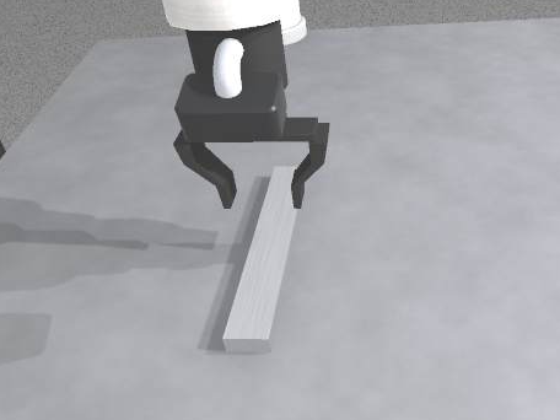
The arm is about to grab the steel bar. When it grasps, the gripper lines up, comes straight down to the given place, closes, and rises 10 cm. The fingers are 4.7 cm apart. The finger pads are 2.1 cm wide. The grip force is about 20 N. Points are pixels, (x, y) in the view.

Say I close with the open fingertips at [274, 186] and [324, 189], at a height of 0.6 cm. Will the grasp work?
No
